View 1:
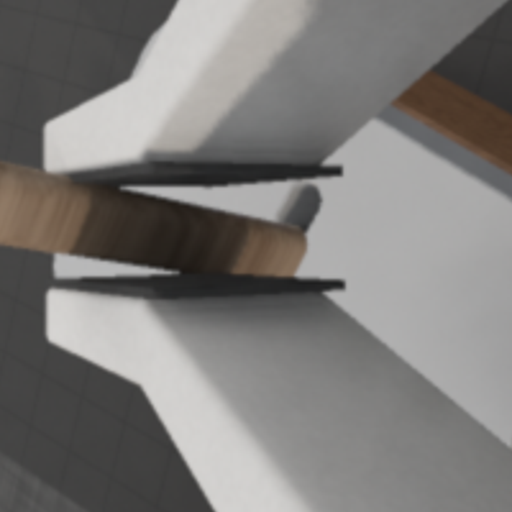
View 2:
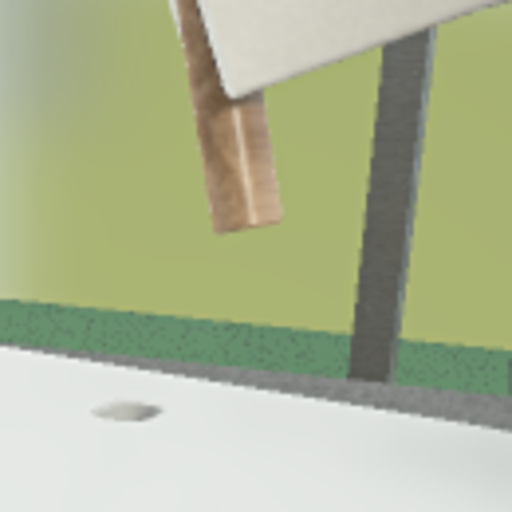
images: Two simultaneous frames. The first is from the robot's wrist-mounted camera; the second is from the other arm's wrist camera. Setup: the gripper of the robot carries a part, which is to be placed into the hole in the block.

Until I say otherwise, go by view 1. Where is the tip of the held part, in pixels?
[287, 258]
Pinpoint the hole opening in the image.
[298, 210]
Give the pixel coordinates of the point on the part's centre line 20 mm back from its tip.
[160, 233]
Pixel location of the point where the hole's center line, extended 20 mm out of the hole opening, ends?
[216, 209]
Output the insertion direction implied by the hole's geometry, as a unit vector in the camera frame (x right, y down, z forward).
[0.66, 0.00, 0.75]
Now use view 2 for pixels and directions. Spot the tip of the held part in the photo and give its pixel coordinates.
[248, 229]
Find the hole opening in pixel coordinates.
[130, 409]
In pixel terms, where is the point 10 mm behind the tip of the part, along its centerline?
[229, 109]
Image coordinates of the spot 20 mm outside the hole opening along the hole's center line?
[141, 191]
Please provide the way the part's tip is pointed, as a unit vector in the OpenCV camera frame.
[0.17, 0.95, 0.25]
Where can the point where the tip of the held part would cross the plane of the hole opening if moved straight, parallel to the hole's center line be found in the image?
[232, 429]
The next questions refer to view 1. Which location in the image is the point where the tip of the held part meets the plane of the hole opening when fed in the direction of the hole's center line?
[357, 254]
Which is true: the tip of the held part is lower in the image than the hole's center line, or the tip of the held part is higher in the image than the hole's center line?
lower
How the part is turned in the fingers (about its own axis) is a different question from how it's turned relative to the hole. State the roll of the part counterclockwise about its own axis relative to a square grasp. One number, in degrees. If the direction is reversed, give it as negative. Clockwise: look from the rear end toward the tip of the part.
-30
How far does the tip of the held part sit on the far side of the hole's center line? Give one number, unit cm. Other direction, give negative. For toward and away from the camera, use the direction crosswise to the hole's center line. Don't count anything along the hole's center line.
-0.88
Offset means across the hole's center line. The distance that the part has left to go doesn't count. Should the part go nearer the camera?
No
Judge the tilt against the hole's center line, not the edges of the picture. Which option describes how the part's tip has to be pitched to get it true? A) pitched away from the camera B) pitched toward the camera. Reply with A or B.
A
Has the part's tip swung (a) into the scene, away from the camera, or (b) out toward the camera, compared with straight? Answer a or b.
b
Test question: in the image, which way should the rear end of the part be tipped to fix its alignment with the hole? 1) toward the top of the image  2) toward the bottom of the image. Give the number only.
2
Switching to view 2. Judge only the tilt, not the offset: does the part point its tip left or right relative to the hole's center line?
right
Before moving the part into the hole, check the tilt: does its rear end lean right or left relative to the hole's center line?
left
